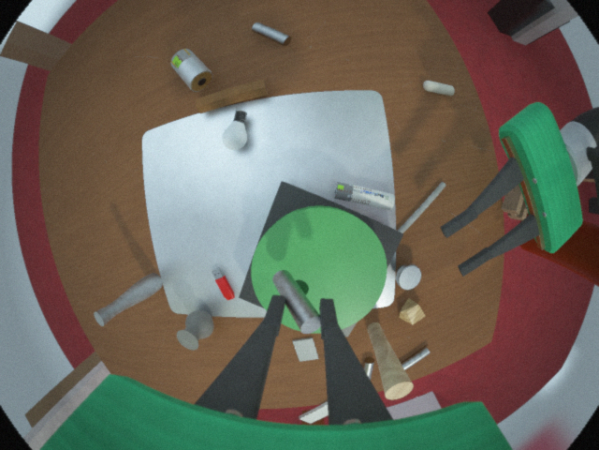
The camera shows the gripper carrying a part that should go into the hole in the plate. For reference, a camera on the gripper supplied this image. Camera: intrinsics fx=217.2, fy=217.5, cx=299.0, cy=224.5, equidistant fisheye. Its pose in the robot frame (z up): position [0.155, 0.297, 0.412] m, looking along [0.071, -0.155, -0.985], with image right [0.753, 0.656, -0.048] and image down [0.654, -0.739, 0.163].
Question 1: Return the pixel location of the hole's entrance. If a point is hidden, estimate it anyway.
(298, 288)
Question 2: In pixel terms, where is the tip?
(281, 278)
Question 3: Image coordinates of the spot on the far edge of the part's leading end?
(279, 285)
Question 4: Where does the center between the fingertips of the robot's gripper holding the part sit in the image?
(302, 302)
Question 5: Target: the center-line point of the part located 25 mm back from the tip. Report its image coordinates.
(294, 297)
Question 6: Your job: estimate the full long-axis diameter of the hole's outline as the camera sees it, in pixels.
20
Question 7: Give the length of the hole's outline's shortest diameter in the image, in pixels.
17
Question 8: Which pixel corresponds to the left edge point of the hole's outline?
(289, 286)
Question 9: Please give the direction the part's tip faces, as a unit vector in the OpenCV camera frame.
[-0.41, -0.38, 0.83]
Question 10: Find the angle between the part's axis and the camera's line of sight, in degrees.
42
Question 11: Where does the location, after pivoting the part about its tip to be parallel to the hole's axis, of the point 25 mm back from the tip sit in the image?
(277, 292)
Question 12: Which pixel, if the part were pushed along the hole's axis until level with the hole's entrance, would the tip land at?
(284, 269)
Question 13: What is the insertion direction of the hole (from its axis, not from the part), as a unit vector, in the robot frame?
[0.00, 0.00, -1.00]
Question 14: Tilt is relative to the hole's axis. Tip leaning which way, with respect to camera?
Toward the camera.
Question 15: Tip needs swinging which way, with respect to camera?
Away from the camera.
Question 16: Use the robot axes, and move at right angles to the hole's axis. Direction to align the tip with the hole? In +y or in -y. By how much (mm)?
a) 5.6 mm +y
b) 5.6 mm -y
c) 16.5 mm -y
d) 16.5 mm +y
b
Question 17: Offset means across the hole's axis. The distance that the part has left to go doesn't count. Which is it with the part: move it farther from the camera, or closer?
Move it farther from the camera, 15.7 mm.
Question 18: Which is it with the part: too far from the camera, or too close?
Too close to the camera, 15.7 mm.
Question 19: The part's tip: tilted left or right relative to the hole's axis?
left
